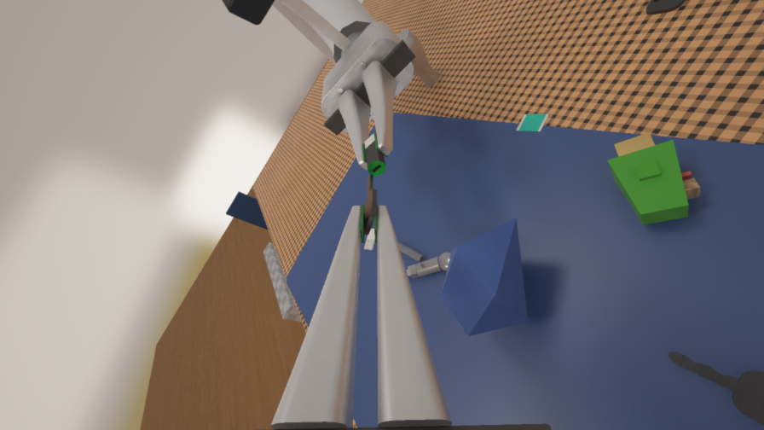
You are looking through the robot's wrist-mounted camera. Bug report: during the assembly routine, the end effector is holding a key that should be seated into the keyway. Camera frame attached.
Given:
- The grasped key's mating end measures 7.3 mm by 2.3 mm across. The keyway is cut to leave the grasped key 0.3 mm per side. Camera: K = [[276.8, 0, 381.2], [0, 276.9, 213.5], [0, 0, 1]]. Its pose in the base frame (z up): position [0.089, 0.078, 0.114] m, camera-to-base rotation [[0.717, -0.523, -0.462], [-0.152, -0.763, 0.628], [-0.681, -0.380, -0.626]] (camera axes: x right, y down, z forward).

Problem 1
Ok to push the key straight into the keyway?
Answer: Not yet. Swing the key's back end 4° right and 6° away from the camera, pivoting on its leading end. Turn it 30° clockwise, as seen from its back end. Shift the key 5.1 mm right and 4.7 mm toward the camera. Then push it straight in.

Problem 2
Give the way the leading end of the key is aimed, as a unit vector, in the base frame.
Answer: [0.00, 0.98, -0.20]

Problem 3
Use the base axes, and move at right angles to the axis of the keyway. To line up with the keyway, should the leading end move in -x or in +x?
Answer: +x

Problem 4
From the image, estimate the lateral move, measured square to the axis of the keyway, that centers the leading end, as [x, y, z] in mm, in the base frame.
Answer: [6.9, 0.0, 0.4]

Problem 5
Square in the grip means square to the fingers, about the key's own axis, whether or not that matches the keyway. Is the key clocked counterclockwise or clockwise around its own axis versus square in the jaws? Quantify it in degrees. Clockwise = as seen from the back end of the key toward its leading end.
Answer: Unclear from this view: somewhere between 21° clockwise and 8° counterclockwise. I'd look again from closer, or from another side.

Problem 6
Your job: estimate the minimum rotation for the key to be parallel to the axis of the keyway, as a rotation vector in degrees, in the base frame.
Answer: [7, 0, 0]

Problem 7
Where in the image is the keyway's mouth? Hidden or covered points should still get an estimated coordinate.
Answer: (376, 168)

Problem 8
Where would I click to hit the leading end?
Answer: (370, 176)

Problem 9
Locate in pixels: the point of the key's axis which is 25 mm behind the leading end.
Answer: (369, 198)

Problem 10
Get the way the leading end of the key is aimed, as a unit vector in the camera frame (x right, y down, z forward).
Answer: [-0.02, -0.67, 0.74]

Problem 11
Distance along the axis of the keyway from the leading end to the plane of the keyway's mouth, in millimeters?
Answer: 2.2 mm

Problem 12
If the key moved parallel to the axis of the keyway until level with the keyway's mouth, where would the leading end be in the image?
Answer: (370, 174)

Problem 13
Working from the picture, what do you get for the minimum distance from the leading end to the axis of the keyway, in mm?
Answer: 6.9
